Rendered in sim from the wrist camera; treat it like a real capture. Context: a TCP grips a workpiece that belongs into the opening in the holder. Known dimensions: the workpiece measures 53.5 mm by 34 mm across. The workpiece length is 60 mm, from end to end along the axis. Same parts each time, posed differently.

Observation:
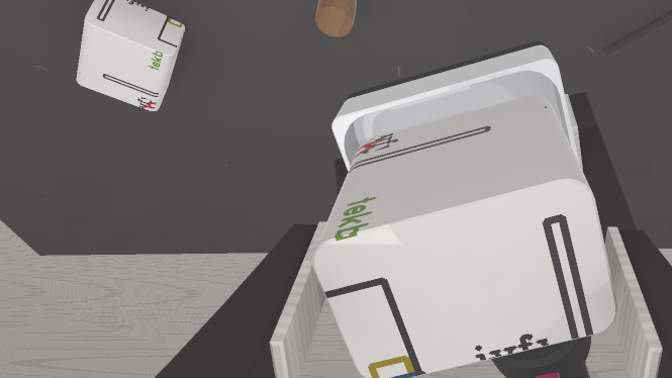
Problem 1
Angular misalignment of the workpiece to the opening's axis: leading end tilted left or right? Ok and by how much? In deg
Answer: 0°
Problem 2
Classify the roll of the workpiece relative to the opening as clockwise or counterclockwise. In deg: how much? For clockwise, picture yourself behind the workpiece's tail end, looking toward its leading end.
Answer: 0°
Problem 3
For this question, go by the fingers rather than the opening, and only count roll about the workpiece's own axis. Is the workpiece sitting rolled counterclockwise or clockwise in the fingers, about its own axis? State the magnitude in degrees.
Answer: Counterclockwise, 16°
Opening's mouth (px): (462, 163)

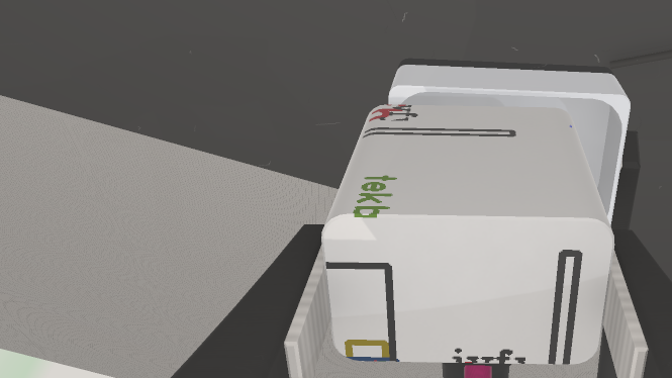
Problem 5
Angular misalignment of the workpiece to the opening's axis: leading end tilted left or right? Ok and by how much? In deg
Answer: 0°
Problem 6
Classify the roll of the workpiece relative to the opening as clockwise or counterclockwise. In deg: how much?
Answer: Counterclockwise, 1°
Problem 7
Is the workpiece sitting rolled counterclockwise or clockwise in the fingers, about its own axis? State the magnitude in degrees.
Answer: 0°
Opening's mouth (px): (505, 168)

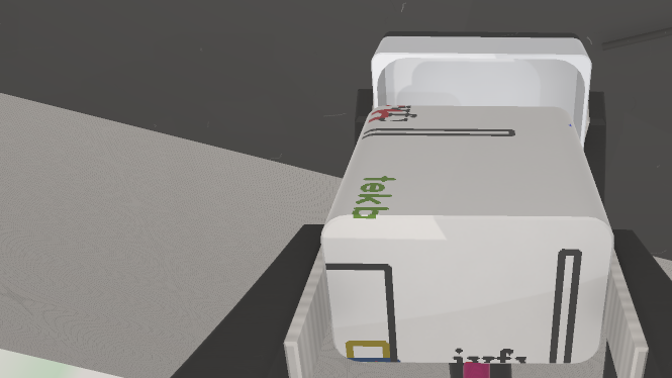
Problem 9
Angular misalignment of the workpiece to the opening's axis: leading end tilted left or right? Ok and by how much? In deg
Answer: Left, 1°
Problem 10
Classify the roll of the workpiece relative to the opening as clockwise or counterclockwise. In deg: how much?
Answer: 0°
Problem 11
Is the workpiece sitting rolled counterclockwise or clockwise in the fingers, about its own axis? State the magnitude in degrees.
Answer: Counterclockwise, 1°
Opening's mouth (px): (480, 127)

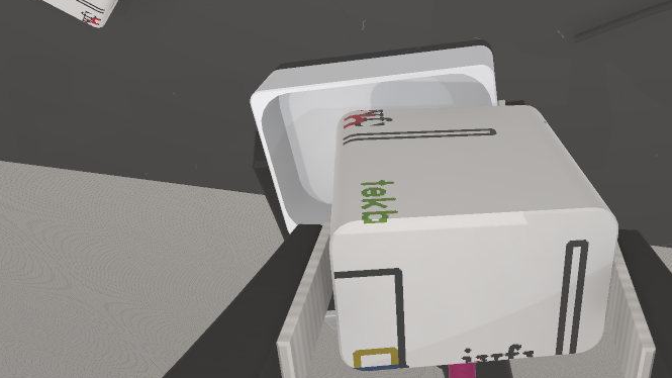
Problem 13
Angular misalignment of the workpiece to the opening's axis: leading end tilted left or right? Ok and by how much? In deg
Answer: Left, 9°
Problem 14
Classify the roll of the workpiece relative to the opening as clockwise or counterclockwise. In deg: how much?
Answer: Clockwise, 8°
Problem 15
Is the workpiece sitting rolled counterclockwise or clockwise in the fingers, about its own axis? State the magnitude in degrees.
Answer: 0°
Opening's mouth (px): (384, 158)

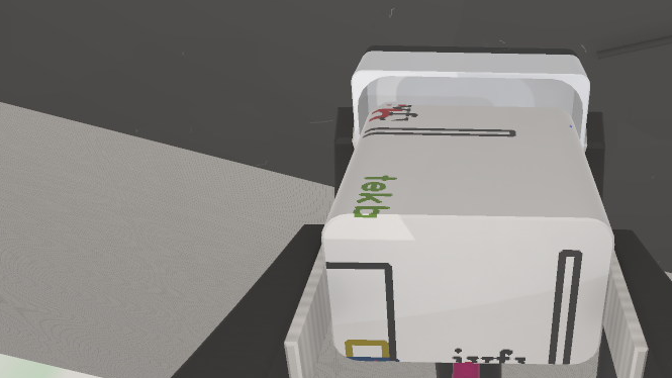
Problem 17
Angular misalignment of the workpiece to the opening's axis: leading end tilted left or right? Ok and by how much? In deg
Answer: 0°
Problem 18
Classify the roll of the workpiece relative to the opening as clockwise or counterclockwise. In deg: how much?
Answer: 0°
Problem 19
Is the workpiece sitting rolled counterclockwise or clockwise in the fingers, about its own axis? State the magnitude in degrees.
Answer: 0°
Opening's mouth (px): (469, 150)

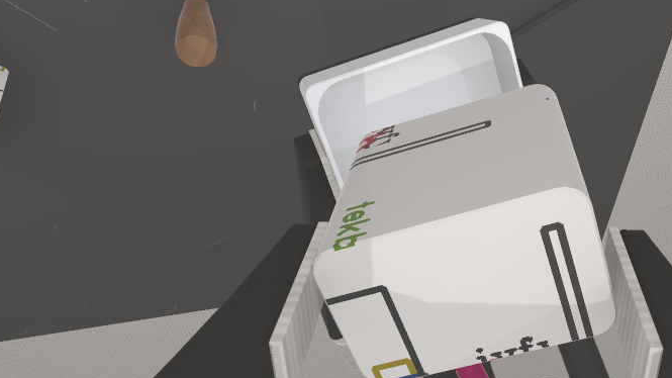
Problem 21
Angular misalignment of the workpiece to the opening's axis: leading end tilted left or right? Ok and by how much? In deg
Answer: Right, 18°
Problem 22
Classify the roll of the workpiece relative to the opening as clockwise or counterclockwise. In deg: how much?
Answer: Counterclockwise, 2°
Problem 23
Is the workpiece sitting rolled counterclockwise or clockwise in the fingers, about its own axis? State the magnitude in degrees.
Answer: Counterclockwise, 18°
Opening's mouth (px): (429, 124)

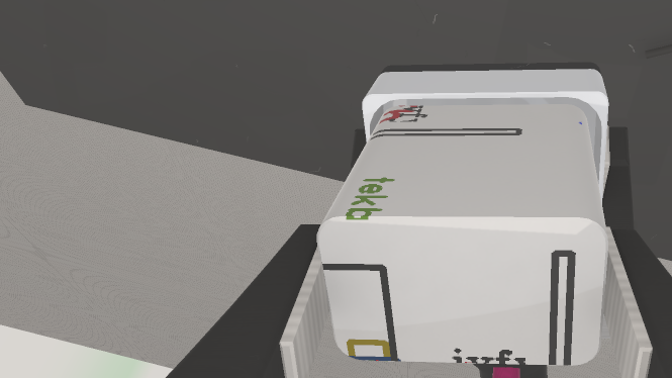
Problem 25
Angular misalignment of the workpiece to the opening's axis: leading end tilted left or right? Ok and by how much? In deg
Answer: 0°
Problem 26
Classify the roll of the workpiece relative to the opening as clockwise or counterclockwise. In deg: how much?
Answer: 0°
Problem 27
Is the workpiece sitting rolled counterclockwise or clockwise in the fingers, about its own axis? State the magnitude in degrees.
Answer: Counterclockwise, 3°
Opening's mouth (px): (485, 172)

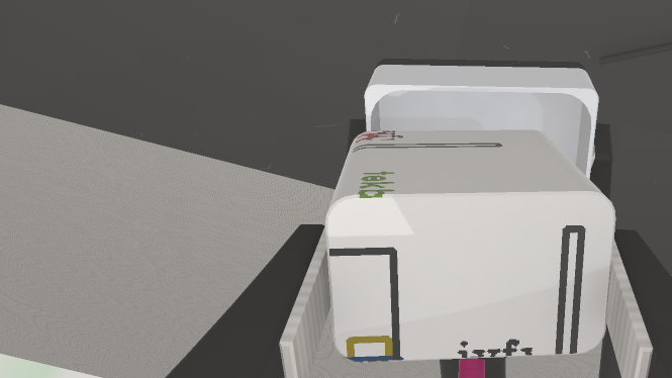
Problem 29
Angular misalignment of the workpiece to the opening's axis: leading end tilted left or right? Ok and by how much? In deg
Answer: Left, 5°
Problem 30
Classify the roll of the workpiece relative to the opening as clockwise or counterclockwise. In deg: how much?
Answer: 0°
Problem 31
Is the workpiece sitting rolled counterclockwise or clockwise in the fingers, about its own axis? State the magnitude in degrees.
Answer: 0°
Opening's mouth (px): (480, 162)
